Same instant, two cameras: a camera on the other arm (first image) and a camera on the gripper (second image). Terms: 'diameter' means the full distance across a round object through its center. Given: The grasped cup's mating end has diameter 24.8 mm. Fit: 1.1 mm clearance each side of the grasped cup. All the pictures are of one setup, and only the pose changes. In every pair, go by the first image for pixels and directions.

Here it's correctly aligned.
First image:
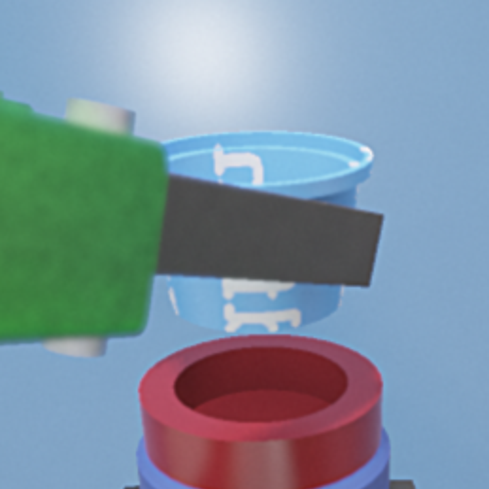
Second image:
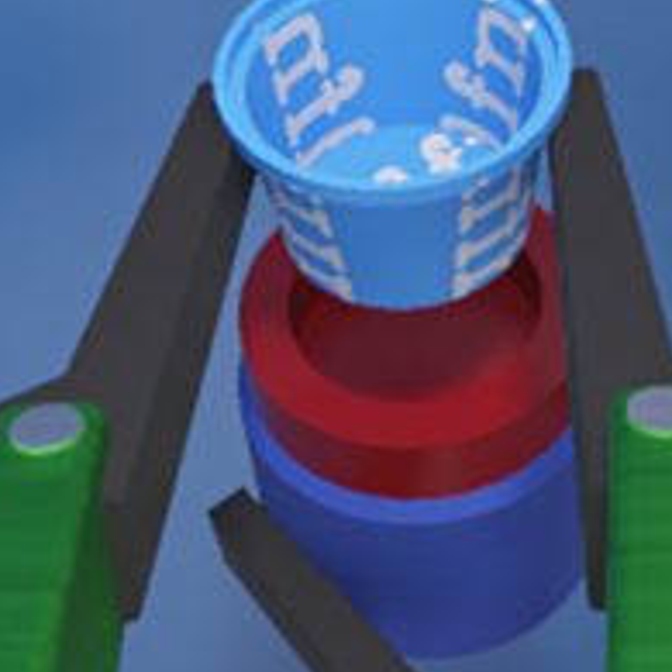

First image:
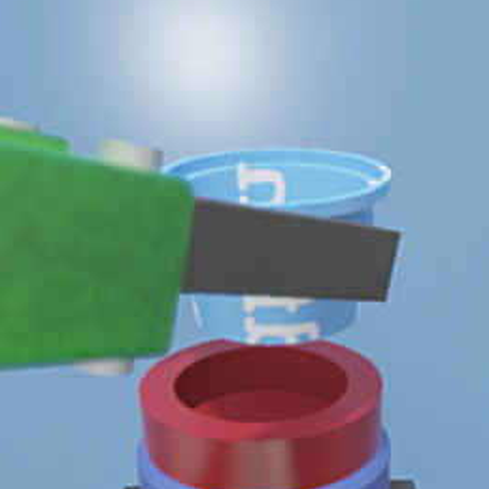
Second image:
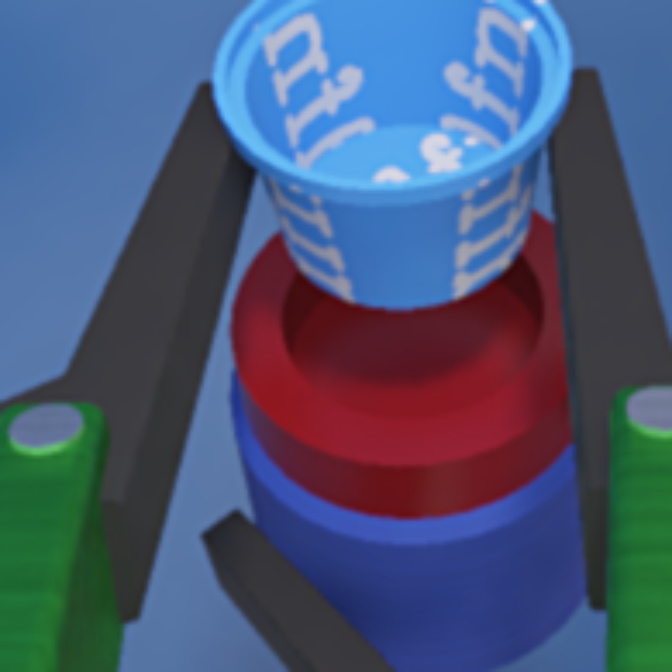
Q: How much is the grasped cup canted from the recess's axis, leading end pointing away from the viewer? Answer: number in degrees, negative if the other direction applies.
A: 0
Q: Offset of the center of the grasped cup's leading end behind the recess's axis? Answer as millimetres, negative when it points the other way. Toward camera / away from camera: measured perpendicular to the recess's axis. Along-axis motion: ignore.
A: +3.1
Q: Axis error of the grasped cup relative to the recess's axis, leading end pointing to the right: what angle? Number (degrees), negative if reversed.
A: 0
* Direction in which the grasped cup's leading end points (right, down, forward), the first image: [0.01, 0.85, 0.52]

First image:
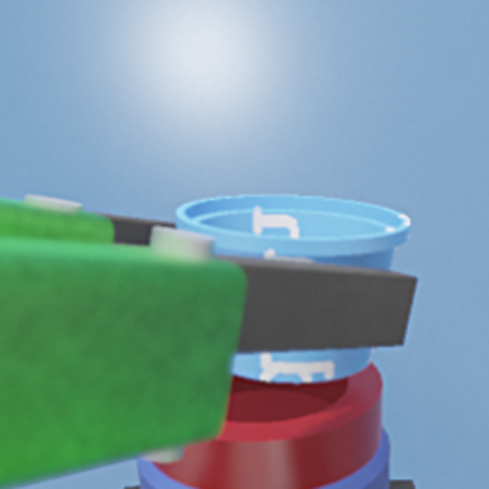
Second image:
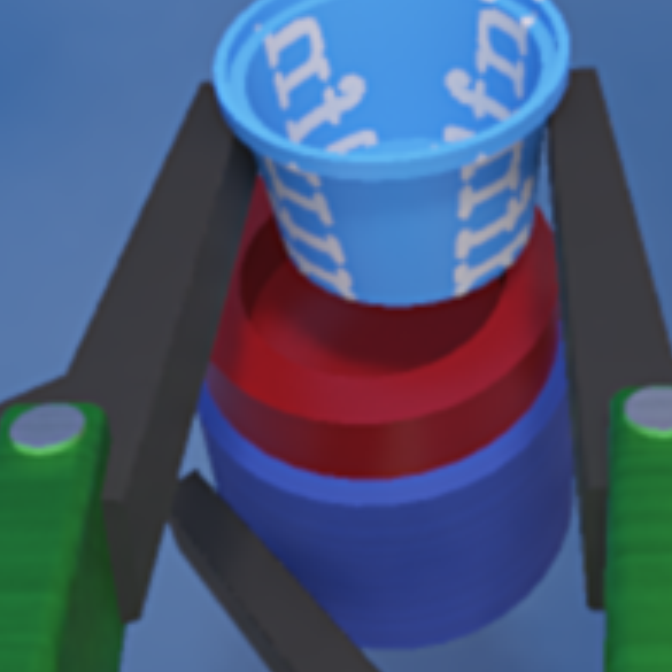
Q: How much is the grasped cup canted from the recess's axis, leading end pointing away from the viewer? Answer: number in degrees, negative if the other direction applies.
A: -5
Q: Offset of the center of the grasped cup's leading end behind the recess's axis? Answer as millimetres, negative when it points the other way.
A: -0.9
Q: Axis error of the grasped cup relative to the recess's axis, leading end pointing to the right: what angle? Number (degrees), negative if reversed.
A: -3
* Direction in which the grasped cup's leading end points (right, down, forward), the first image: [-0.05, 0.90, 0.44]

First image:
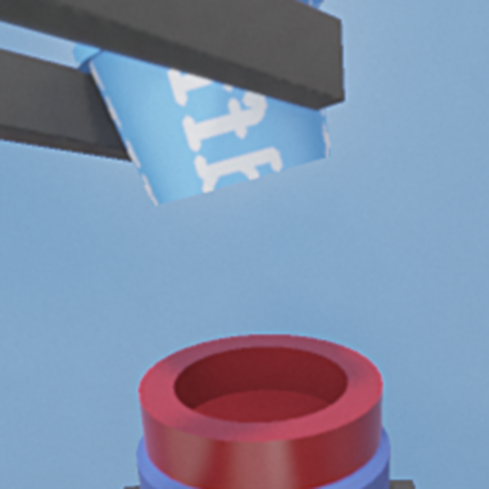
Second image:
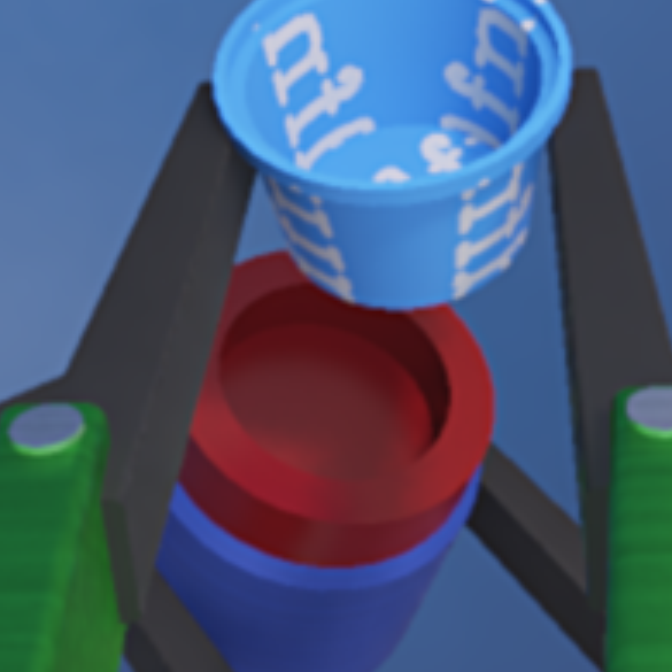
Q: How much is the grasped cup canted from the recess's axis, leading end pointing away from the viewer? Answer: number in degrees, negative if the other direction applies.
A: -13
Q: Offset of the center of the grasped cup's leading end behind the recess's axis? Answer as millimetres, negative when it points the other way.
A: -1.5
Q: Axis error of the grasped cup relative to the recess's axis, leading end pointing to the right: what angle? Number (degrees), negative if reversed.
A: +13
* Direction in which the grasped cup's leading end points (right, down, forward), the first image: [0.26, 0.91, 0.32]

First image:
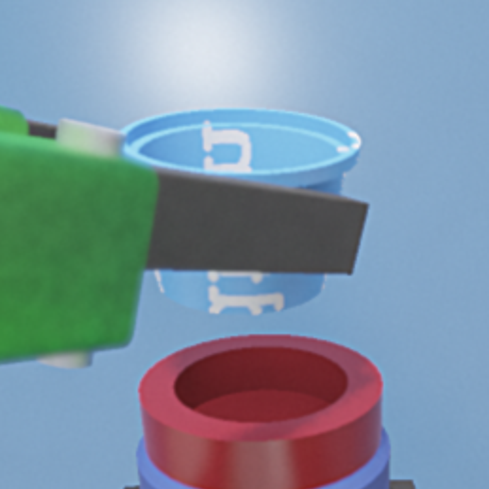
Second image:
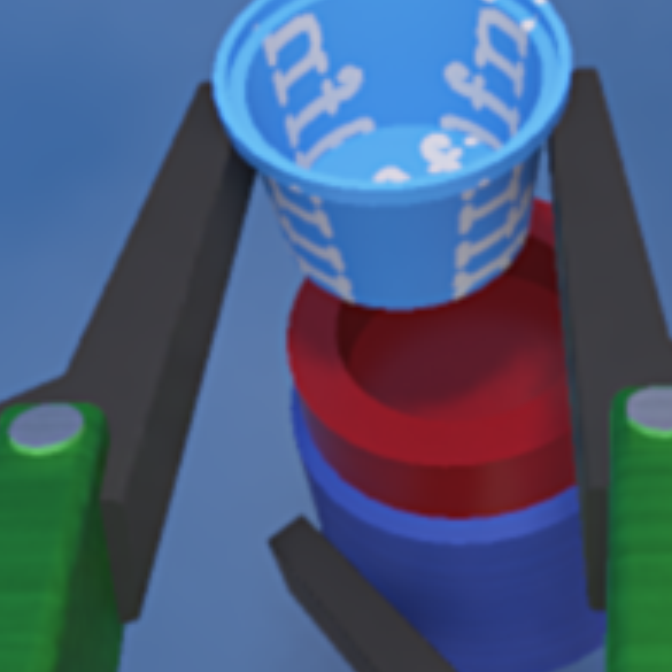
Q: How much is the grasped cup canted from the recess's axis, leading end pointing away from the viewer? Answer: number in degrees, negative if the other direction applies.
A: +4
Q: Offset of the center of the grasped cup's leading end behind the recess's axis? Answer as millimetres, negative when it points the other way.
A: +3.3
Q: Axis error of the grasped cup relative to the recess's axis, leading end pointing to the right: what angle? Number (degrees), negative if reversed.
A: -2
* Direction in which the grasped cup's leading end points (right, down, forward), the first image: [-0.03, 0.82, 0.57]
